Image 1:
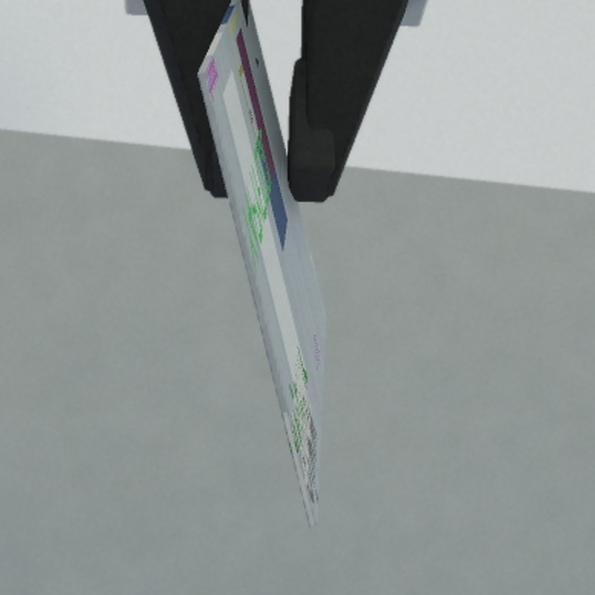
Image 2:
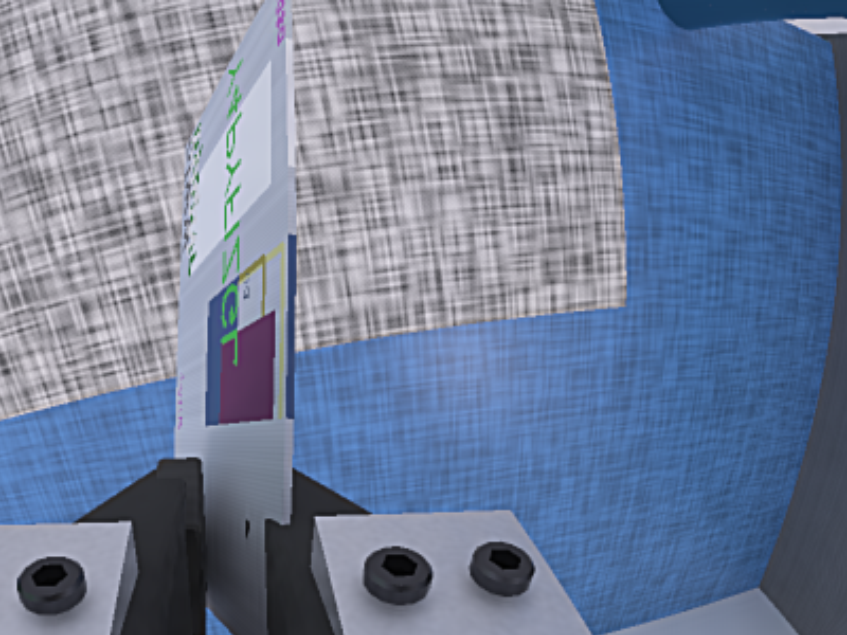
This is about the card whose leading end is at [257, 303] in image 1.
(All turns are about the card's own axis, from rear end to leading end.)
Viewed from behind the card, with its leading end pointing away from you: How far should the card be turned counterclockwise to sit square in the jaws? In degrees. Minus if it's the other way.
16

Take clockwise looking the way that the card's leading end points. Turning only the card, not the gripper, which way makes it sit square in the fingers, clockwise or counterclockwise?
counterclockwise

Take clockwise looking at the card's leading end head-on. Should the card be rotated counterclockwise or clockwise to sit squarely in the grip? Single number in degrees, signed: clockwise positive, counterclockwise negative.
16

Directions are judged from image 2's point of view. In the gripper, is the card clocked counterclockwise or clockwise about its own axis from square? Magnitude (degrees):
16° clockwise
